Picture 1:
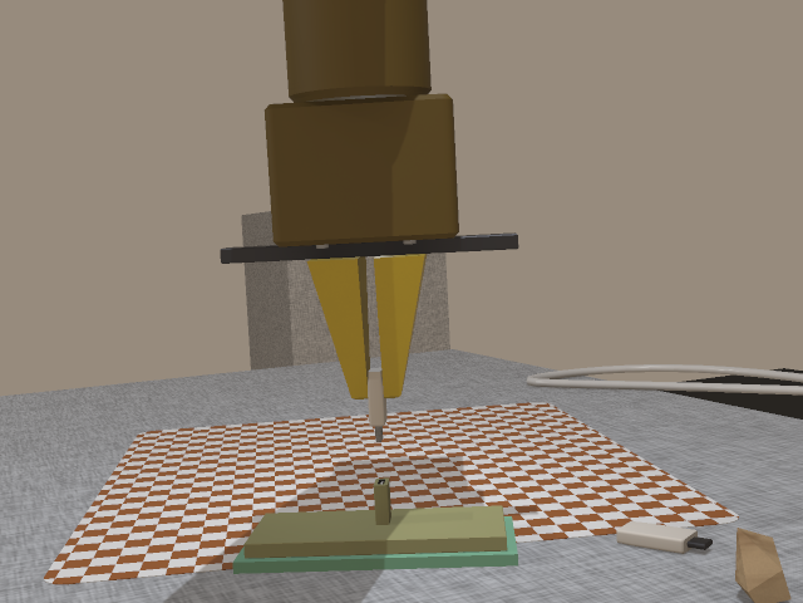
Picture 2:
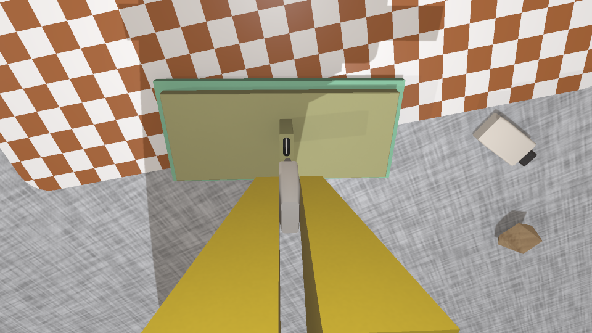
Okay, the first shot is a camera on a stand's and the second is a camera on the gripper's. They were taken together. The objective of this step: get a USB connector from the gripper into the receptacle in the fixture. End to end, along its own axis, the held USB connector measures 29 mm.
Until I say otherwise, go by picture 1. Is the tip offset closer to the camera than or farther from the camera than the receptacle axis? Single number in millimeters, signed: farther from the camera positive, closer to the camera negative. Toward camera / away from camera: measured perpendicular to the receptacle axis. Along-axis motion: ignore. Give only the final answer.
0.0

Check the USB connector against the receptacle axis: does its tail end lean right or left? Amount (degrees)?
0 deg
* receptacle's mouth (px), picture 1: [381, 481]
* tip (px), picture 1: [379, 440]
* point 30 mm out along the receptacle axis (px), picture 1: [377, 408]
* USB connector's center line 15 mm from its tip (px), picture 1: [377, 403]
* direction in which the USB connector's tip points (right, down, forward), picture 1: [0.05, 1.00, 0.07]
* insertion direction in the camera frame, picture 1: [0.05, 1.00, 0.07]
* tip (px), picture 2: [287, 167]
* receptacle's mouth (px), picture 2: [286, 147]
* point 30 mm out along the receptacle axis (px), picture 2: [288, 187]
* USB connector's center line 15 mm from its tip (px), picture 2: [288, 191]
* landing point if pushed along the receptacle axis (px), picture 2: [286, 146]
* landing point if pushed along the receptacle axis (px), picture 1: [381, 481]

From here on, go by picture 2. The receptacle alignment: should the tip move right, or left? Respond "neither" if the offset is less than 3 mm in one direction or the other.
neither
